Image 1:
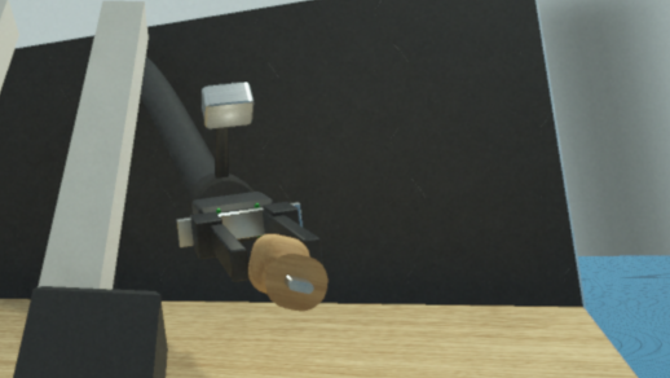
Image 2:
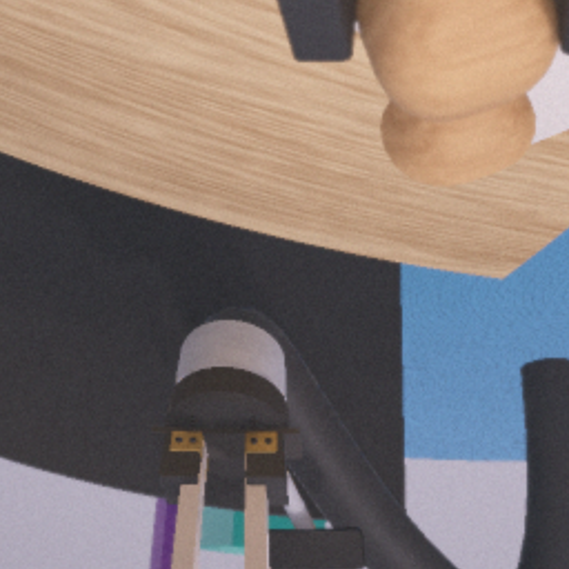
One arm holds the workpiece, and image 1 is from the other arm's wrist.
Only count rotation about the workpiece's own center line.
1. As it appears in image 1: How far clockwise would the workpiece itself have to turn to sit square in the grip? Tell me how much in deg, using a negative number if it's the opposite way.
-20
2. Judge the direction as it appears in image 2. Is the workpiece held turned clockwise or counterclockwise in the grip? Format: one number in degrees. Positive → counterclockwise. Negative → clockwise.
20
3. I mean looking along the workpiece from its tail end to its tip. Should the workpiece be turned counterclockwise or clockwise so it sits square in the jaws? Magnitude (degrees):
clockwise, 20°
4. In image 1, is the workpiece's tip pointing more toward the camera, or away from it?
toward
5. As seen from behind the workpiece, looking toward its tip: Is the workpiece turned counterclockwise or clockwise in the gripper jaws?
counterclockwise
